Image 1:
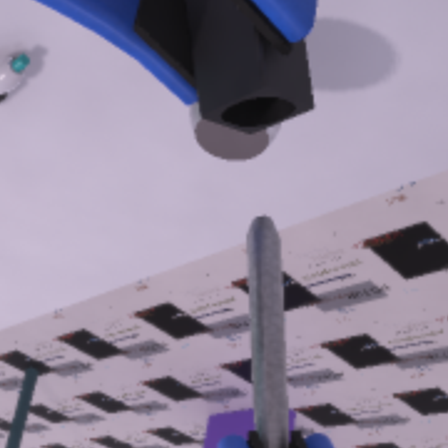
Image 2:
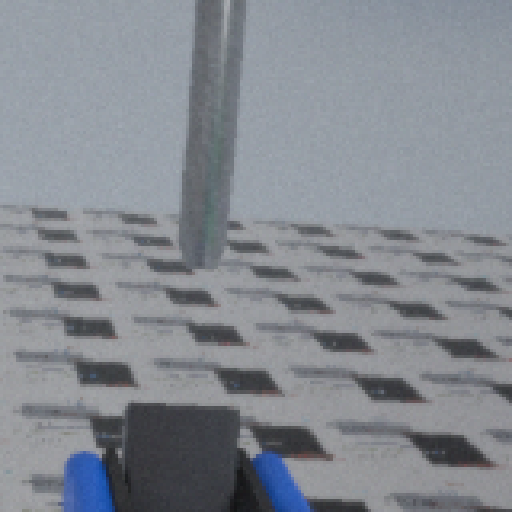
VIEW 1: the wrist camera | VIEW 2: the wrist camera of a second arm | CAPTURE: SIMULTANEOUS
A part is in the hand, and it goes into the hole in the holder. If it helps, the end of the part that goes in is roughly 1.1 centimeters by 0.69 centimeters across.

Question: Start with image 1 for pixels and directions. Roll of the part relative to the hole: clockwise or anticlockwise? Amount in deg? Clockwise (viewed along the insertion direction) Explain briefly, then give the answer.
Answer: Across its leading end, its midline runs from (253, 222) to (272, 220)
Matched to the hole, that would run from (255, 223) to (271, 218)
So it's rolled about 22° clockwise
=> 22 deg clockwise

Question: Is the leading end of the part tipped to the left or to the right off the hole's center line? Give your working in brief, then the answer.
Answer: Leading end at (263, 221)
30 mm back along its center line: (268, 353)
If it were straight, that would be at (282, 355)
The difference has a component of 12.9 px to the left
At about 4.64 px/mm, that's 12.9 / 4.64 = 2.8 mm
Its tail end leans asin(2.8 / 30) = 5° that way, so its leading end points to the right
=> right

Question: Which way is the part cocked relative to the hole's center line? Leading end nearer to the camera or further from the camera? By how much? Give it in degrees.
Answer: 9 deg further

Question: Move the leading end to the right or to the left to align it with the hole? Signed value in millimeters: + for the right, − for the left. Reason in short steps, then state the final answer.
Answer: Leading end at (263, 221), hole at (258, 112)
Gap along the axis ≈ 23.8 mm
Pushed straight in, it lands at (247, 115)
Its miss has a component of 10.7 px to the left
Scale that way ≈ 4.63 px/mm
Offset = 10.7 / 4.63 = 2.3 mm
=> 2.3
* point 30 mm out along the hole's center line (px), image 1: (277, 246)
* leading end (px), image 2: (200, 268)
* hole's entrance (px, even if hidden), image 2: (178, 409)
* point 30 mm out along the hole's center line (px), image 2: (188, 232)
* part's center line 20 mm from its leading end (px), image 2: (210, 145)
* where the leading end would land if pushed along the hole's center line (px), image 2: (192, 410)
